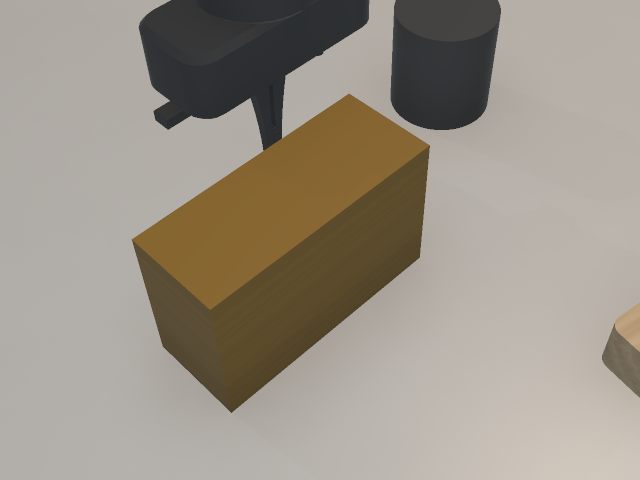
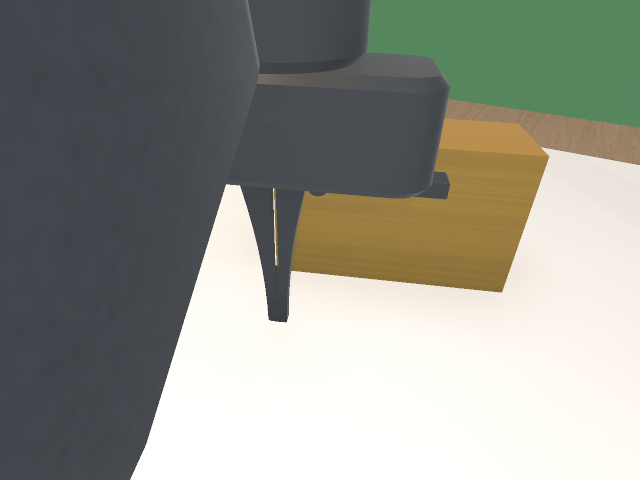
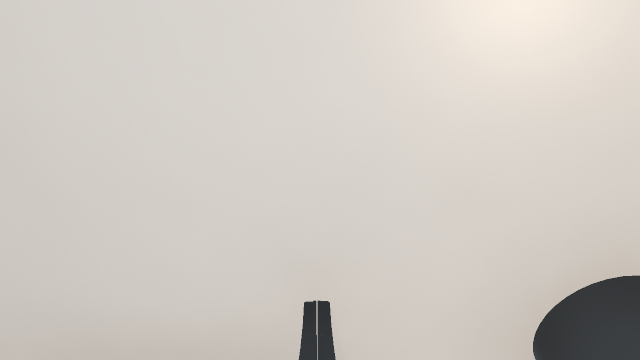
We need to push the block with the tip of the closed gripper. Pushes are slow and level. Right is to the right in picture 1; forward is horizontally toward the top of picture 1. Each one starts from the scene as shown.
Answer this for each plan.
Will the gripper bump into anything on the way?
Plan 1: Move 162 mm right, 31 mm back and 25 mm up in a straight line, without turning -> No.
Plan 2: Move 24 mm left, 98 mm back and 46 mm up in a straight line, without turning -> Yes.
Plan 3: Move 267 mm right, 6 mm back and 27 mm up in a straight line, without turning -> No.
